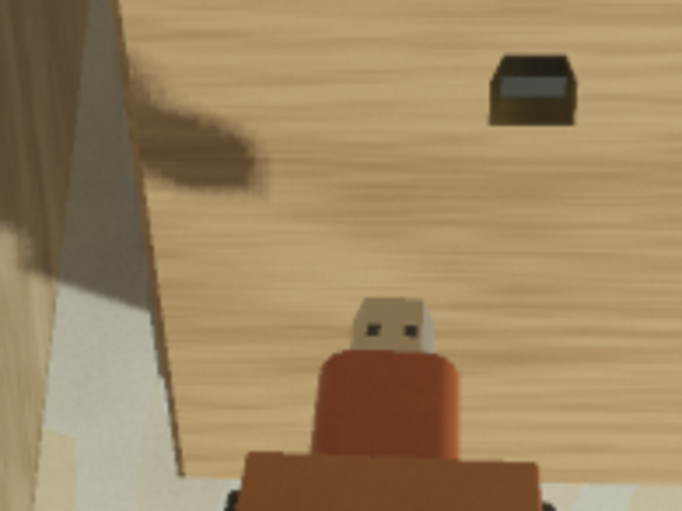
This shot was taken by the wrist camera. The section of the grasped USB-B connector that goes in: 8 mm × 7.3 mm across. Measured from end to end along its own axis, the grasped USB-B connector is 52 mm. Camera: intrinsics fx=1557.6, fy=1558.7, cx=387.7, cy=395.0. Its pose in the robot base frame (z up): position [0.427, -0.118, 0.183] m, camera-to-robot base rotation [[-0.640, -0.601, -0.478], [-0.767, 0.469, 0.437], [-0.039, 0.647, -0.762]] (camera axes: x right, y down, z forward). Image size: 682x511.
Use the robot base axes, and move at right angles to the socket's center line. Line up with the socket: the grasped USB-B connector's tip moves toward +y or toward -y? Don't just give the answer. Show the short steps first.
Move to the right ≈ 13.7 mm, along [-0.62, -0.79, 0.00]
Move further from the camera ≈ -16.7 mm, along [-0.79, 0.62, 0.00]
y: 13.7 × -0.79 + -16.7 × 0.62 = -21.2 mm
So: -y

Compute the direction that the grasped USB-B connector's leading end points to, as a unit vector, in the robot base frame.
[-0.03, 0.03, -1.00]

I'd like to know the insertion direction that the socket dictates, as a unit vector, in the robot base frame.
[0.00, 0.00, -1.00]

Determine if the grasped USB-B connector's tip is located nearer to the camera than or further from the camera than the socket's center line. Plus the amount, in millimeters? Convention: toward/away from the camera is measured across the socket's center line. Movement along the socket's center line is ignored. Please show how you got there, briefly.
Leading end at (393, 327), socket at (533, 90)
Gap along the axis ≈ 16.7 mm
Pushed straight in, it lands at (399, 230)
Its miss has a component of 139.8 px further from the camera
Scale that way ≈ 8.38 px/mm
Offset = 139.8 / 8.38 = 16.7 mm
So: 16.7 mm further

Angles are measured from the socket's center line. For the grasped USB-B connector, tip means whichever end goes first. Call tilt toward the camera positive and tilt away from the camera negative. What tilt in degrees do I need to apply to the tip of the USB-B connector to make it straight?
+3°
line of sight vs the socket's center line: 29 degrees
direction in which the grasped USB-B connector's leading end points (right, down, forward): [0.04, -0.61, 0.79]
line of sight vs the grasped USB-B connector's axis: 35 degrees
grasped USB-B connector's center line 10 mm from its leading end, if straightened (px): (389, 393)
